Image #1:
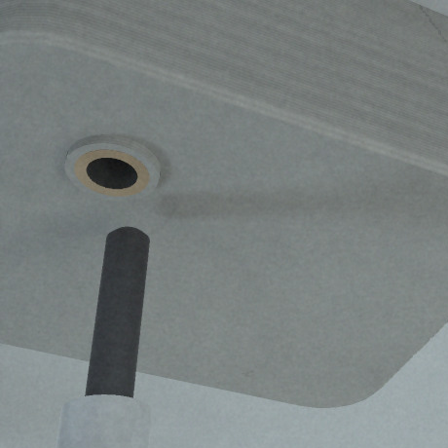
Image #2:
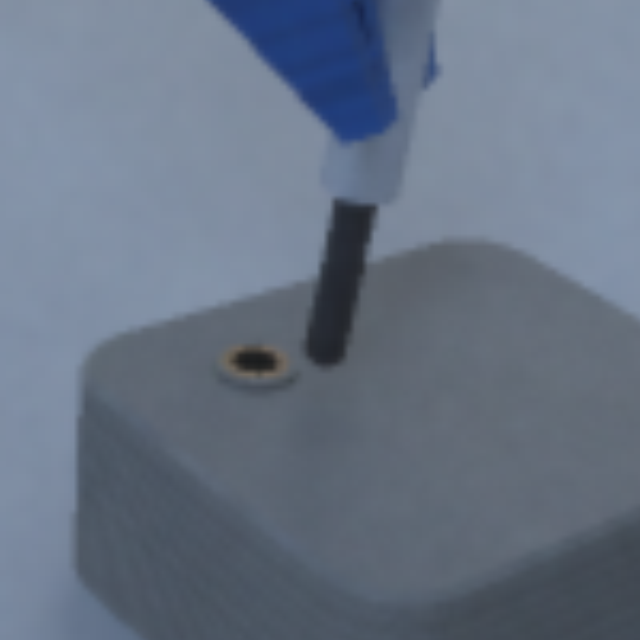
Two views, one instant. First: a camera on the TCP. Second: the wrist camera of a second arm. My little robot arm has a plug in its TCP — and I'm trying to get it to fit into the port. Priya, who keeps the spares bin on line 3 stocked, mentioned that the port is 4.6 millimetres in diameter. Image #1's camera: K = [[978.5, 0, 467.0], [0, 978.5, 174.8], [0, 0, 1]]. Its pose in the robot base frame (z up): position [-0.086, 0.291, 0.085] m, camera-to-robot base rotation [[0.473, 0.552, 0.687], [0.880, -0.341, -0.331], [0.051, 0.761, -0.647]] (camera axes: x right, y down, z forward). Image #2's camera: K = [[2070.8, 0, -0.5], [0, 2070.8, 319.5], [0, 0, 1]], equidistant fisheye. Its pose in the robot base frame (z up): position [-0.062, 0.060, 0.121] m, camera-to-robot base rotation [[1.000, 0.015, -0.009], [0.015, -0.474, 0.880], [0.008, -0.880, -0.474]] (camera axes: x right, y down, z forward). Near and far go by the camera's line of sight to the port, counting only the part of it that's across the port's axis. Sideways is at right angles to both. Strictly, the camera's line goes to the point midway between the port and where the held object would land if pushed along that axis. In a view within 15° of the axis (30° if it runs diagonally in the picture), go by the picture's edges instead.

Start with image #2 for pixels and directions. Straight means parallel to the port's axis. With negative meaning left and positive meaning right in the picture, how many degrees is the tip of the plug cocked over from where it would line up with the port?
-6°

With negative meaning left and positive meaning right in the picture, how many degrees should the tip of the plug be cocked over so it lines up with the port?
6°

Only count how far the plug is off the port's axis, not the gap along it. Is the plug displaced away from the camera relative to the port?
No

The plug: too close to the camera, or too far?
Too close
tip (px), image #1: [128, 234]
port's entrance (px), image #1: [112, 173]
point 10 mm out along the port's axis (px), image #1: [90, 261]
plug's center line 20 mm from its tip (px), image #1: [104, 434]
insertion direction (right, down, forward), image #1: [-0.05, -0.76, 0.65]
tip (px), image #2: [322, 359]
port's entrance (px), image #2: [255, 361]
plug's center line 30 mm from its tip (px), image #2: [384, 64]
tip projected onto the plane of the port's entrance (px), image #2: [320, 378]
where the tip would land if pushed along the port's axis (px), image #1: [132, 217]

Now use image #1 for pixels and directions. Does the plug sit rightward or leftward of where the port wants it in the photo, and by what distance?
Rightward, 2.7 mm

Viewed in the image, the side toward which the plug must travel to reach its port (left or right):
Left
